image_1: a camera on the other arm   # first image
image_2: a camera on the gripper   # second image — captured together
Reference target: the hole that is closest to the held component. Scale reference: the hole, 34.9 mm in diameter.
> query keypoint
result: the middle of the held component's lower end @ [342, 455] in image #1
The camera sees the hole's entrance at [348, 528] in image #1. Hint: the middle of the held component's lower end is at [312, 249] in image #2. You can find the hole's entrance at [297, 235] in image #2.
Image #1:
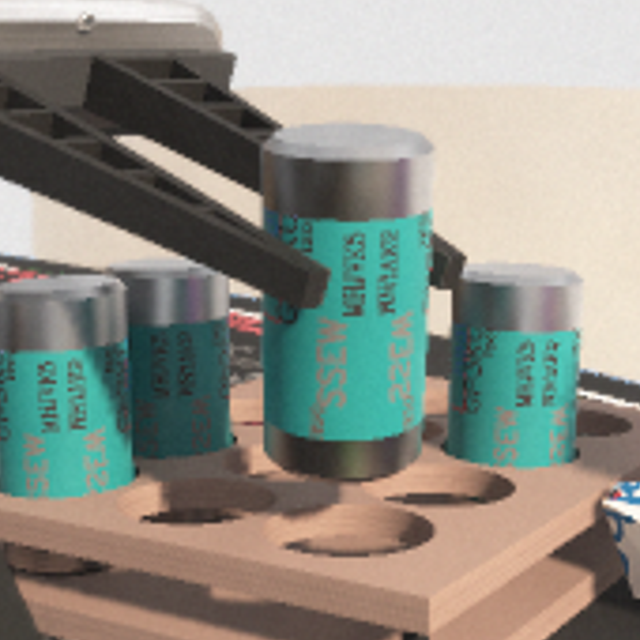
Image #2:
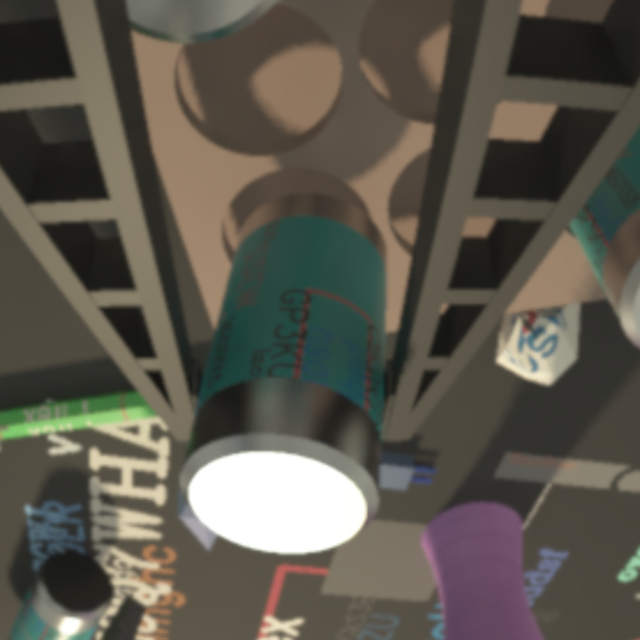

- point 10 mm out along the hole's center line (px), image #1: [348, 480]
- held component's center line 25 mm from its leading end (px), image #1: [344, 337]
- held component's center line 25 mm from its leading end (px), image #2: [301, 330]
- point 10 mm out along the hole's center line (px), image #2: [297, 258]
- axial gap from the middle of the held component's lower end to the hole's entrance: 1.4 cm
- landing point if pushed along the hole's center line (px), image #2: [311, 217]
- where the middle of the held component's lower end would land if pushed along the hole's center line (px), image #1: [342, 520]
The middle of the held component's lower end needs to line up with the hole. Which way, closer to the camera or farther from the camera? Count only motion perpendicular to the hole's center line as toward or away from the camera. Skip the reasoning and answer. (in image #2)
farther
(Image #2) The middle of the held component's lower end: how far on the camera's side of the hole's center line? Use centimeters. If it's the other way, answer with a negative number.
+0.5
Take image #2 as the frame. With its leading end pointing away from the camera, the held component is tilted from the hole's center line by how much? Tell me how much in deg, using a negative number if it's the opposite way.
-6
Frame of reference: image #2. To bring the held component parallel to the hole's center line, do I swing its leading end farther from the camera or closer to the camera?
farther
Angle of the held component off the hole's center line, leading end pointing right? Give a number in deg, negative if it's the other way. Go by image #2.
+6
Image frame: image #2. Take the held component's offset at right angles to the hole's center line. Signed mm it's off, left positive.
-3 mm
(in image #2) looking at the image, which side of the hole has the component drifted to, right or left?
right
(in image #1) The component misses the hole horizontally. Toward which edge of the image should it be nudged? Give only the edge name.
right
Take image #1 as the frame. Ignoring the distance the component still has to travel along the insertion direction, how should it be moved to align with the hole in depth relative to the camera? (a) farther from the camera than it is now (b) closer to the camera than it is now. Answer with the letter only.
b
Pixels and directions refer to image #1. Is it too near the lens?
No
